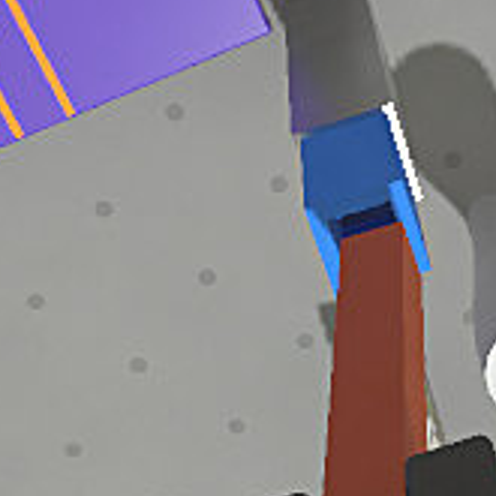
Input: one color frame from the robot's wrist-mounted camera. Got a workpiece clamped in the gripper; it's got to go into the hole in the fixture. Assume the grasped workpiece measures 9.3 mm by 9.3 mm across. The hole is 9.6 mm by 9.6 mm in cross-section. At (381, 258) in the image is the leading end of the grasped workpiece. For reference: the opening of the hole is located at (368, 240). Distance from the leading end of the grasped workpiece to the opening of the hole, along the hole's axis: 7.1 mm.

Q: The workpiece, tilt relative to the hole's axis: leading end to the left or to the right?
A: right

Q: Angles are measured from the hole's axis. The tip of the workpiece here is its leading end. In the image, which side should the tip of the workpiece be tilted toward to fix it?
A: Left

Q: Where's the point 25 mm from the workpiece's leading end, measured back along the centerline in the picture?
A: (380, 336)

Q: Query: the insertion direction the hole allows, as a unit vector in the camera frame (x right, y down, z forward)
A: [-0.09, -0.46, 0.88]

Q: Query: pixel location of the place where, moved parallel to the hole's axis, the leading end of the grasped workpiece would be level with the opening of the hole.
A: (378, 240)
